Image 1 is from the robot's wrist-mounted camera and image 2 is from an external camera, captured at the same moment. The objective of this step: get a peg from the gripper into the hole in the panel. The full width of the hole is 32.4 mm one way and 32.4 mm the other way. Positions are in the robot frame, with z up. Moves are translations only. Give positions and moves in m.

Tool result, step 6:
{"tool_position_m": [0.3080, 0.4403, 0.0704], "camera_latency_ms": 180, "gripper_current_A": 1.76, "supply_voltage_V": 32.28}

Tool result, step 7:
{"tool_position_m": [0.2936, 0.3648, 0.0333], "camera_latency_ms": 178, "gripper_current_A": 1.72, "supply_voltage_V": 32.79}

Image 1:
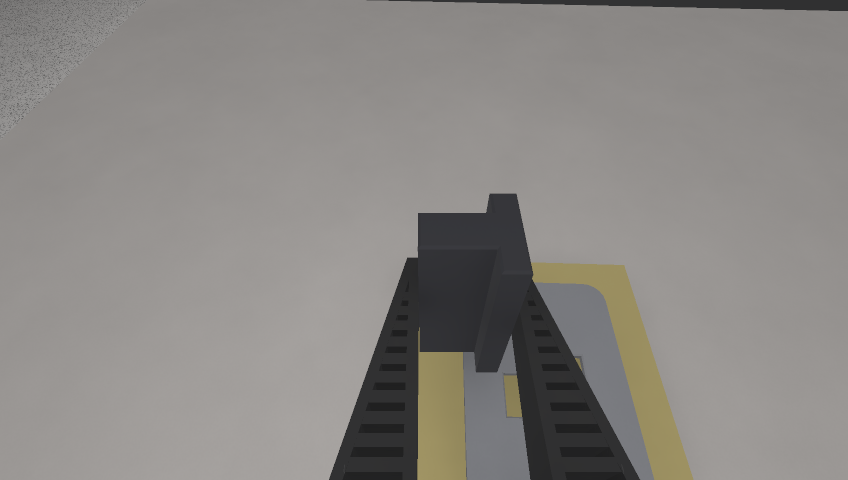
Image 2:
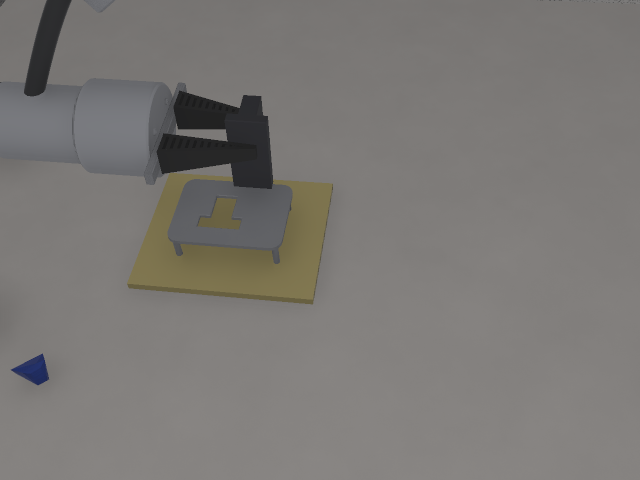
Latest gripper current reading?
1.72 A

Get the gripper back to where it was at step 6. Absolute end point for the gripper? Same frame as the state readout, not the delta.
[0.3080, 0.4403, 0.0704]

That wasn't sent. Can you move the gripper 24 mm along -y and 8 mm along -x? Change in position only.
[-0.0080, -0.0240, 0.0000]
